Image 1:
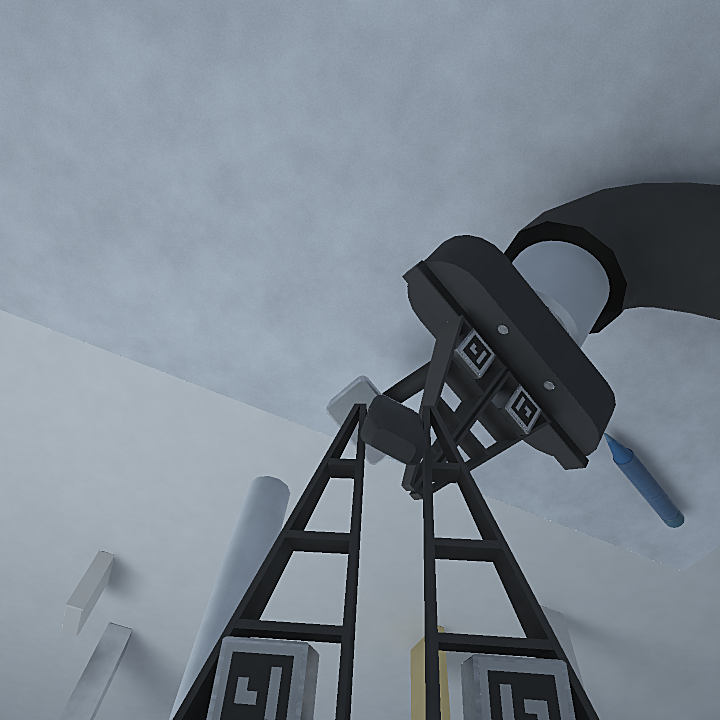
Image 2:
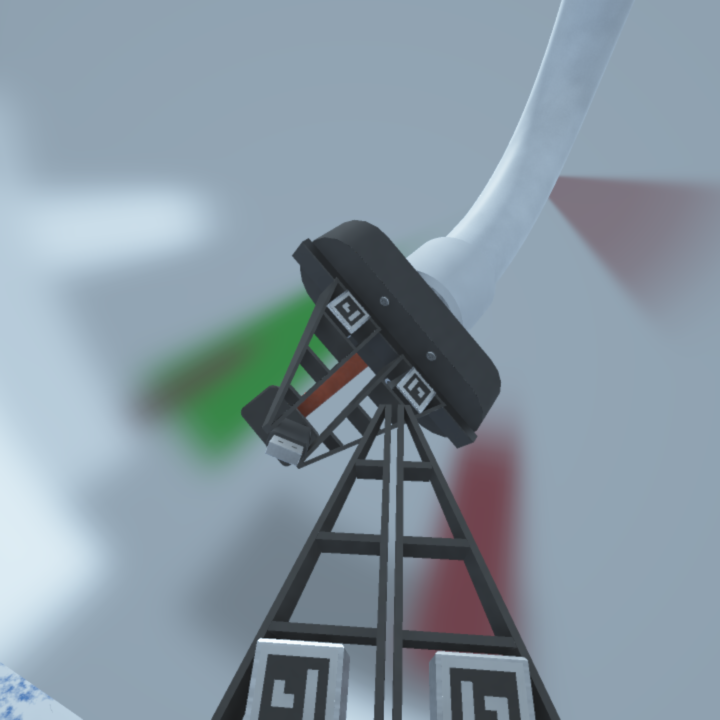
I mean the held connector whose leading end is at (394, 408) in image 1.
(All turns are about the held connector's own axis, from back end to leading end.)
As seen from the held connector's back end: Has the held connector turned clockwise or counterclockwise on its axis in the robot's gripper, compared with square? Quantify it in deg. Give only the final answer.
26 degrees clockwise
